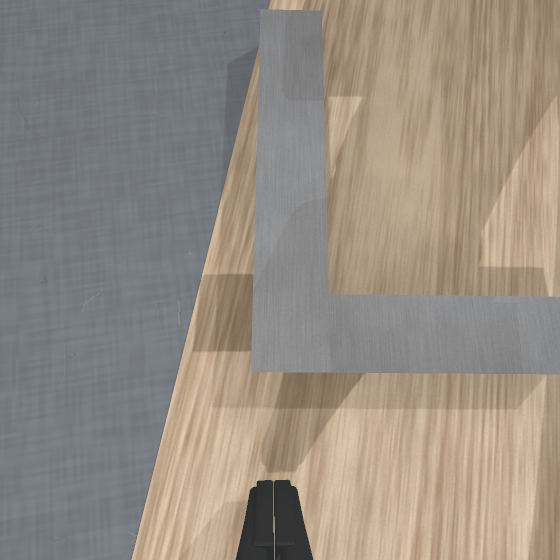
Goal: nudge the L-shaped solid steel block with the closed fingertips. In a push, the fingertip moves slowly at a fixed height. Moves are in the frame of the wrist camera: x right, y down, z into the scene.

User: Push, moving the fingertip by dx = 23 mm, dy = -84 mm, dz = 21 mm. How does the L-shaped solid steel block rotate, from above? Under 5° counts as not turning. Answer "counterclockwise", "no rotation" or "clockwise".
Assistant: no rotation

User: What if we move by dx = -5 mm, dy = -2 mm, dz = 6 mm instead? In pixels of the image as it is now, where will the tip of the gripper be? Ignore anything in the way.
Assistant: (259, 477)

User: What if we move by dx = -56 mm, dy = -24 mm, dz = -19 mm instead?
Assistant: (71, 449)
